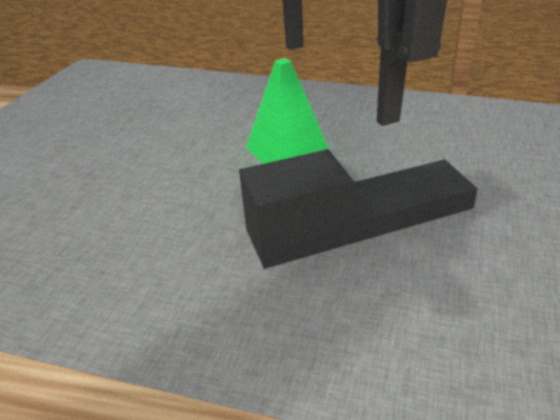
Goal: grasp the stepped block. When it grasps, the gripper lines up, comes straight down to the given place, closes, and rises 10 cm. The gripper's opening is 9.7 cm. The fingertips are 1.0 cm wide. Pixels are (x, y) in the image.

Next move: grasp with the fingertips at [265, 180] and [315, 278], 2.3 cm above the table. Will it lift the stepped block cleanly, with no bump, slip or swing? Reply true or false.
true
